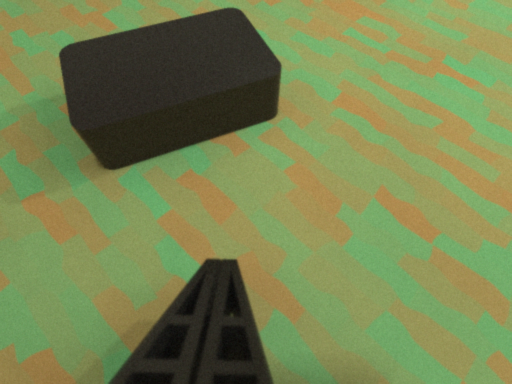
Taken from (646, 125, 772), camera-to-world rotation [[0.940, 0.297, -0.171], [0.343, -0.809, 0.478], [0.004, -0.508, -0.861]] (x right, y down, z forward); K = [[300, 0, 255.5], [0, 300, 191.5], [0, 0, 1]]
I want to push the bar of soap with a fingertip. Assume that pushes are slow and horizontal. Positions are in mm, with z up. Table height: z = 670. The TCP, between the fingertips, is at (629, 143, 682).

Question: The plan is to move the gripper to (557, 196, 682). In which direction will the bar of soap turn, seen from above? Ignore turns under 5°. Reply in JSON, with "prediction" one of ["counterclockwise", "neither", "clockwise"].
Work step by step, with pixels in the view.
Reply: The push goes from (222, 278) to (113, 100).
In the view, it goes mostly up.
The center of mass is at (175, 83).
The push's line passes left of the center of mass.
Pushing up, left of the center of mass, turns it clockwise.
Answer: {"prediction": "clockwise"}

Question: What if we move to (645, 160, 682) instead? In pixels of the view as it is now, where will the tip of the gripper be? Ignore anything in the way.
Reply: (288, 244)

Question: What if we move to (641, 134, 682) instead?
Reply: (249, 327)

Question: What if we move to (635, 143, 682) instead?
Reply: (238, 284)

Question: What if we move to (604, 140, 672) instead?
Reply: (151, 269)

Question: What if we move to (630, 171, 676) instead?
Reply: (255, 210)
